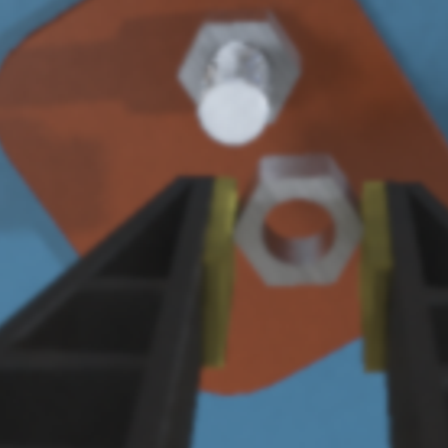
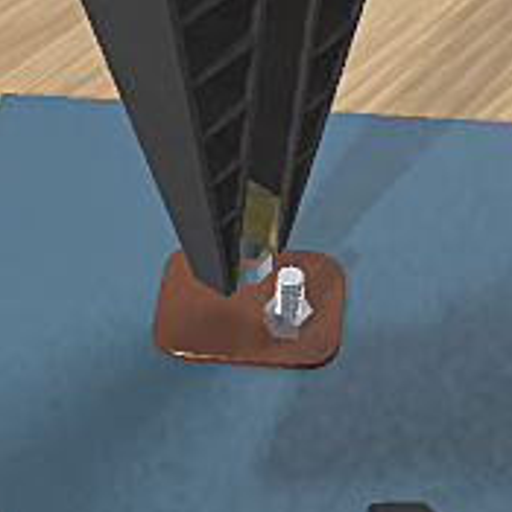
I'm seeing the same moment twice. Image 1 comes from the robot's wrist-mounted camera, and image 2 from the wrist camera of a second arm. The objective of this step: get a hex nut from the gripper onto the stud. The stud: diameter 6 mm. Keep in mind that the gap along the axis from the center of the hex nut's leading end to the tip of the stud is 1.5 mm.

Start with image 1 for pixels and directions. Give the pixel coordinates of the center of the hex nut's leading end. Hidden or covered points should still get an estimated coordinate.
(298, 206)
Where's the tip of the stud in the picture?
(233, 112)
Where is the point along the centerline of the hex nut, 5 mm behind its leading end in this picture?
(298, 232)
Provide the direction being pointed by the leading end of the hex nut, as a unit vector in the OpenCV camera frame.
[0.06, -0.39, 0.92]
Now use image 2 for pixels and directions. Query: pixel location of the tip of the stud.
(290, 275)
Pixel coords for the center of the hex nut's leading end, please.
(247, 268)
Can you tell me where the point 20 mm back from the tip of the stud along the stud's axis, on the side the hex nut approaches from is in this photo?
(295, 207)
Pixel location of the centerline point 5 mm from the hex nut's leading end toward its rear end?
(246, 252)
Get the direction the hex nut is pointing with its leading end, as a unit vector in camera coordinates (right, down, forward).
[0.09, 0.62, 0.78]
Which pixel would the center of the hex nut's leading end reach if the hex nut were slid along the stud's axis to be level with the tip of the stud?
(247, 273)
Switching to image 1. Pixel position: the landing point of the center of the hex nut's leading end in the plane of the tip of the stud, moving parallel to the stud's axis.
(298, 199)
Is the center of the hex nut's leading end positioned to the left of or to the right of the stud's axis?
right
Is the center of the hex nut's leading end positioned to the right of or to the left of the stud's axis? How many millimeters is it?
right, 6.1 mm
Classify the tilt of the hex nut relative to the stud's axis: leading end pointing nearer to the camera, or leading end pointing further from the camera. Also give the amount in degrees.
nearer, 3°
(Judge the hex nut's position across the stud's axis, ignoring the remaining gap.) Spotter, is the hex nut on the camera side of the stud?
No
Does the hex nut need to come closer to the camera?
Yes.
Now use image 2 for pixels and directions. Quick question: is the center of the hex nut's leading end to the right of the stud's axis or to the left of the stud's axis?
left
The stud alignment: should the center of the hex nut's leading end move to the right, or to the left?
right
